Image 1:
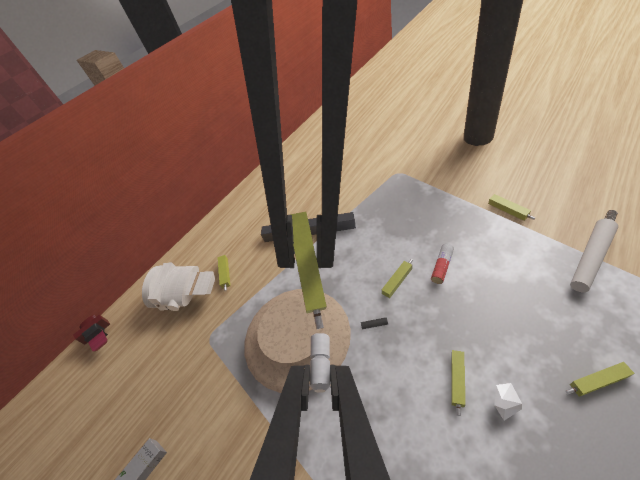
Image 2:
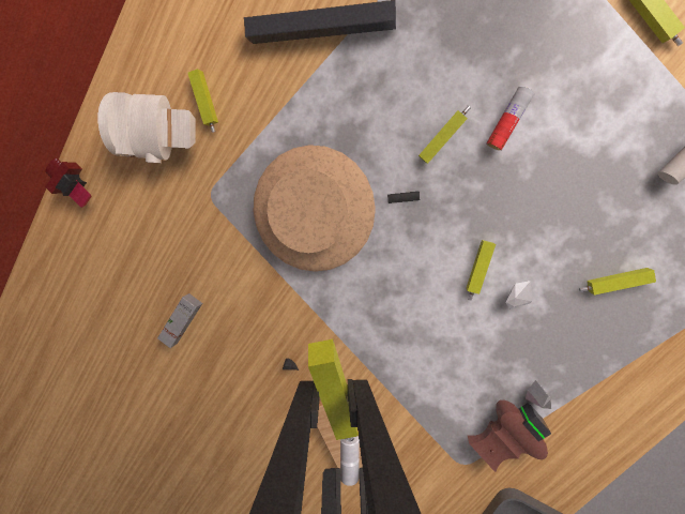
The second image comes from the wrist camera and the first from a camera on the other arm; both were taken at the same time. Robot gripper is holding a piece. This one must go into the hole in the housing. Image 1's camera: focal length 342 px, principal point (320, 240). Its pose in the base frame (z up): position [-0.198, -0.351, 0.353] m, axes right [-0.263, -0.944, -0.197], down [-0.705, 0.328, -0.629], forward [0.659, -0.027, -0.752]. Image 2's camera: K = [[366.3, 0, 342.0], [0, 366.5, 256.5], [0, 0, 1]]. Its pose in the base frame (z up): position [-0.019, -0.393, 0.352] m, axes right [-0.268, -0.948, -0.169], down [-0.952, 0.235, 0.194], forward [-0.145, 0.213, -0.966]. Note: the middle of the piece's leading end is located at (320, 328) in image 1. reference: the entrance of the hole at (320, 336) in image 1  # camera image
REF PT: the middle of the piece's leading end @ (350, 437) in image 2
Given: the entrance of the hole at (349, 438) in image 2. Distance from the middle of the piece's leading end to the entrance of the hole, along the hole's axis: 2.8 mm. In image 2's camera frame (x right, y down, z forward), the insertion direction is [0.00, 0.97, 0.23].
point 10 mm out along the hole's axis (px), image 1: (320, 316)
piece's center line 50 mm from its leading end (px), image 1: (299, 229)
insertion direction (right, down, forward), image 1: [0.00, 0.79, -0.62]
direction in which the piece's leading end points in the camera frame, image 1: [0.21, 0.93, -0.30]
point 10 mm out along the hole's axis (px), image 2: (349, 419)
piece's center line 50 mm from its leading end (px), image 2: (325, 364)
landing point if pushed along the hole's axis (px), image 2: (350, 442)
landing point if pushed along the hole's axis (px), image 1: (320, 334)

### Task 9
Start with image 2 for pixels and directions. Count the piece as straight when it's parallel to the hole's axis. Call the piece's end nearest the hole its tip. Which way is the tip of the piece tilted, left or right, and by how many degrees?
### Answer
Right, 10.9 degrees

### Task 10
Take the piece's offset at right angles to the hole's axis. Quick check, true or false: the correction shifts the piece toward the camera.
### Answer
False

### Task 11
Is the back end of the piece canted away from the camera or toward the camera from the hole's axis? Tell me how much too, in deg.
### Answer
toward, 20.9°

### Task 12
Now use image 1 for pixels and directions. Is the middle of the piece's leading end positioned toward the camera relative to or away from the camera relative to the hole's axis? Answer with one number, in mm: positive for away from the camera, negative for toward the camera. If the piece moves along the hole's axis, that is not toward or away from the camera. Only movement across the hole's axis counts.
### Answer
-3

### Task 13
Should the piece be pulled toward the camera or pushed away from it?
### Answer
pushed

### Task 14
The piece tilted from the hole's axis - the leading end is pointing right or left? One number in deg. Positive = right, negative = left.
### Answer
11.9

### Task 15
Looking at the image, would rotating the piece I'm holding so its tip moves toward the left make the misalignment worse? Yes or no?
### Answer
No
